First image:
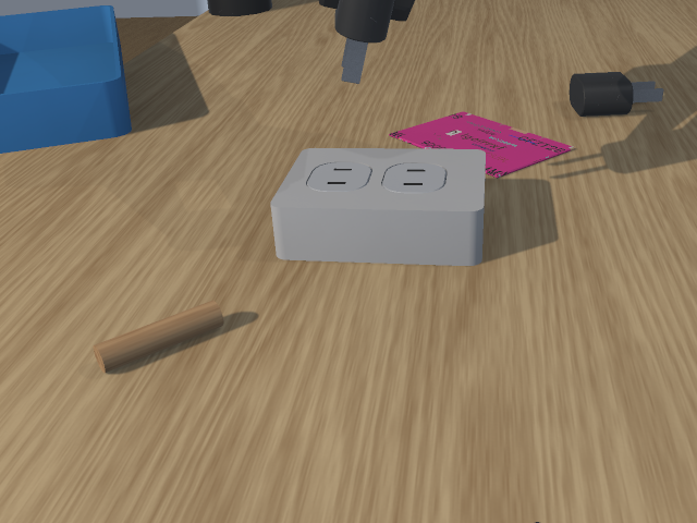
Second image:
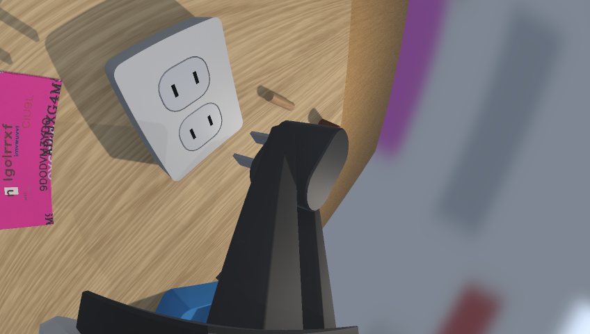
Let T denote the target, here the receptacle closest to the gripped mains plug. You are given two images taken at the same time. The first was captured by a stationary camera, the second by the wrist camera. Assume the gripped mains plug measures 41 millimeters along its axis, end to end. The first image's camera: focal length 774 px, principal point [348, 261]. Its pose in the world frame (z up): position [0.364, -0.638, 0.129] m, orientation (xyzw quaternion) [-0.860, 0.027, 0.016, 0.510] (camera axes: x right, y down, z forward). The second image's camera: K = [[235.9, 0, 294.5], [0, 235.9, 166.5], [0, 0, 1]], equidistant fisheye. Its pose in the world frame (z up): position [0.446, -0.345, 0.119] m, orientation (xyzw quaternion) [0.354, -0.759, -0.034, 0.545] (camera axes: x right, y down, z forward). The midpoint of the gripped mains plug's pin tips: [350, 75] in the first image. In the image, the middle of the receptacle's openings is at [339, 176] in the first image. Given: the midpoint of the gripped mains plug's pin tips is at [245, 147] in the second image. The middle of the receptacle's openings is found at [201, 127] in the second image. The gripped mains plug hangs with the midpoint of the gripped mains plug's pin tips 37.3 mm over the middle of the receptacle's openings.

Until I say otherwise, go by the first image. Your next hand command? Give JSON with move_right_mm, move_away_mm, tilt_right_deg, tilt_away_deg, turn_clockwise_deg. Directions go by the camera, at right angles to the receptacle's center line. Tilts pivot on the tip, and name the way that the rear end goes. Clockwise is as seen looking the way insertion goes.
{"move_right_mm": -5.9, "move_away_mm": 0.1, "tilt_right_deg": -14, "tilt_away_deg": 7, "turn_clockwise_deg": 10}

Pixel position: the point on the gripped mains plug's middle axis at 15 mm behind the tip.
[358, 32]

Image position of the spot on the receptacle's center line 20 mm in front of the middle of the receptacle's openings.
[336, 124]

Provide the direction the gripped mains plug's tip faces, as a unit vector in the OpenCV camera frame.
[-0.19, 0.80, 0.56]

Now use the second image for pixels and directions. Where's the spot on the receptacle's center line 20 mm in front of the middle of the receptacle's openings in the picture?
[224, 140]

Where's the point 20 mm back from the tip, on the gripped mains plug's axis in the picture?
[280, 156]

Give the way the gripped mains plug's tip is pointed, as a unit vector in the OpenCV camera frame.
[-0.80, -0.22, 0.55]

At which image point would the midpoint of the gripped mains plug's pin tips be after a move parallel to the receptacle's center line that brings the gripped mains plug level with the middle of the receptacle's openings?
[197, 120]

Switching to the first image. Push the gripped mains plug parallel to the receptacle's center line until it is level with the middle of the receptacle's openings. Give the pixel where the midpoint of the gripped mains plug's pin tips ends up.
[355, 175]
